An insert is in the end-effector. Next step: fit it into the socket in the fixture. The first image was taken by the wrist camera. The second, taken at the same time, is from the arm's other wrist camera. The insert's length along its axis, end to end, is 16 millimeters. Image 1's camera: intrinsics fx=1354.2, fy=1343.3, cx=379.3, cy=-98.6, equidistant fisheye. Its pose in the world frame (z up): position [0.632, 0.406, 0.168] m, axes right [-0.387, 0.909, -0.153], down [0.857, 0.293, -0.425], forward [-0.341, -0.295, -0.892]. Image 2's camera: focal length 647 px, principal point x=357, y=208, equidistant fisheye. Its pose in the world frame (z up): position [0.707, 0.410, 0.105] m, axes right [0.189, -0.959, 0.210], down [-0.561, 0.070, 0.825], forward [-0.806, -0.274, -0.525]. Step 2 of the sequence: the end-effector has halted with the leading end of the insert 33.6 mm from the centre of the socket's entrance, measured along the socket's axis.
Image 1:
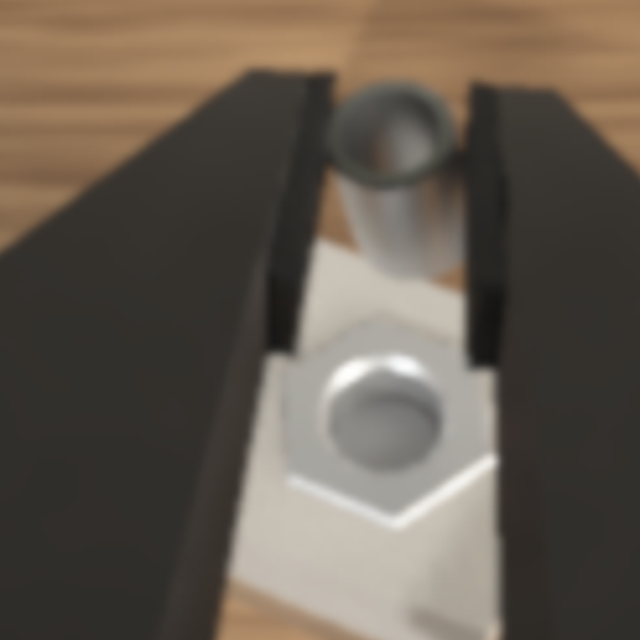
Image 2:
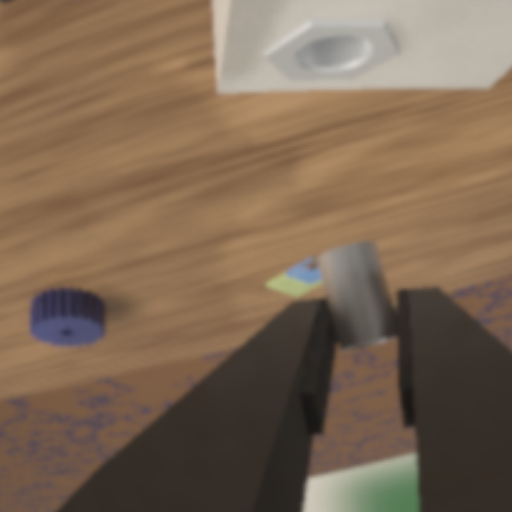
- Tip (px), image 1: x=416, y=229
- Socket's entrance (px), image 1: x=385, y=416
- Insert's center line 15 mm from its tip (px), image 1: x=391, y=137
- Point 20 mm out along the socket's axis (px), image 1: x=383, y=337
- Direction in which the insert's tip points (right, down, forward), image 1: [0.14, 0.67, 0.73]
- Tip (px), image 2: x=346, y=251
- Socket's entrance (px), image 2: x=334, y=55
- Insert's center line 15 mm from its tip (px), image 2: x=370, y=339
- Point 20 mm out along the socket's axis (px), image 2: x=348, y=164
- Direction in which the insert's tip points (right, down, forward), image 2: [-0.26, -0.93, 0.25]
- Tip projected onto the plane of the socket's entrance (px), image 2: x=322, y=66
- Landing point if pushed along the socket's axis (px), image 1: x=412, y=383
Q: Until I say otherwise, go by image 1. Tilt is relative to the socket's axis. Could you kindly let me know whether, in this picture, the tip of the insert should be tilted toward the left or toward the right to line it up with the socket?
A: The tip should be tilted toward the left.
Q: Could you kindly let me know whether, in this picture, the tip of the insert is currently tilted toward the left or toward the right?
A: The tip is tilted toward the right.
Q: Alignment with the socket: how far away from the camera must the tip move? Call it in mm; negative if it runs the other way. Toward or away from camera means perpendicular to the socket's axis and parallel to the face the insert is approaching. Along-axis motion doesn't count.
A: -4
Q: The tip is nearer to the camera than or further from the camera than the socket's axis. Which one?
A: Further
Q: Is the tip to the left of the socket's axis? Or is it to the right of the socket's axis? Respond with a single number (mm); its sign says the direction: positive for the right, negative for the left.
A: 3
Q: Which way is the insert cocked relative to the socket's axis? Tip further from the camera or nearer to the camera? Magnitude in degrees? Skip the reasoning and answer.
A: Further, 1.3°
